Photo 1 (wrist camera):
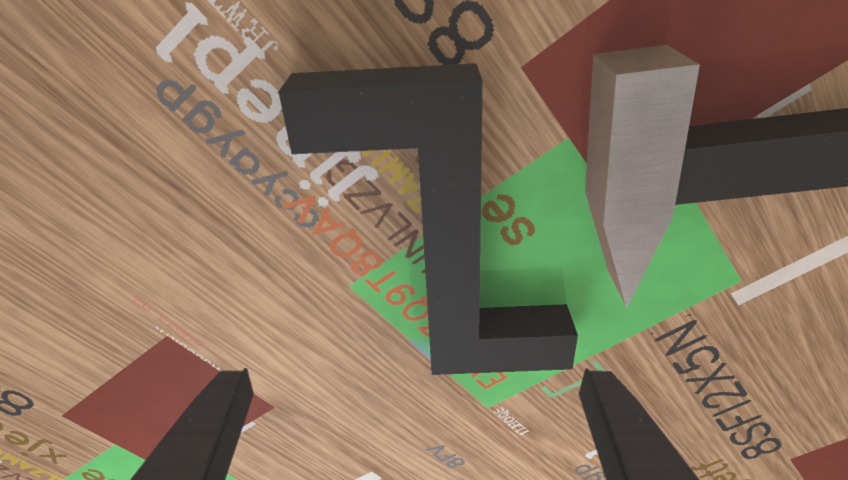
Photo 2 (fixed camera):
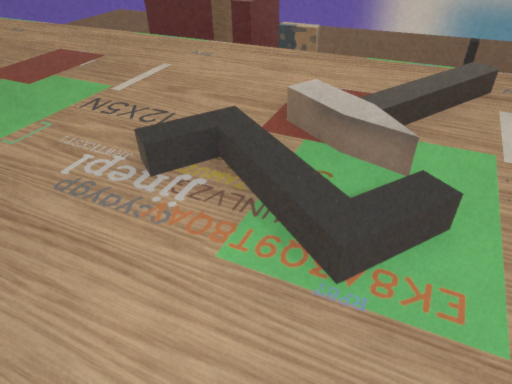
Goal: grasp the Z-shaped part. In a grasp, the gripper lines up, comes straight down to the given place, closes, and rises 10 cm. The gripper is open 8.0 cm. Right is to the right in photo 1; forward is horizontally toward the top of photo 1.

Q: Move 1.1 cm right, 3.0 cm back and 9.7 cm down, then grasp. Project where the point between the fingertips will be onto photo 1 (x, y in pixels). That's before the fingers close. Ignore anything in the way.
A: (443, 250)

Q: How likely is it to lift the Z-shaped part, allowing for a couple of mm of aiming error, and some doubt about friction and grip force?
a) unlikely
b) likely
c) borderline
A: c
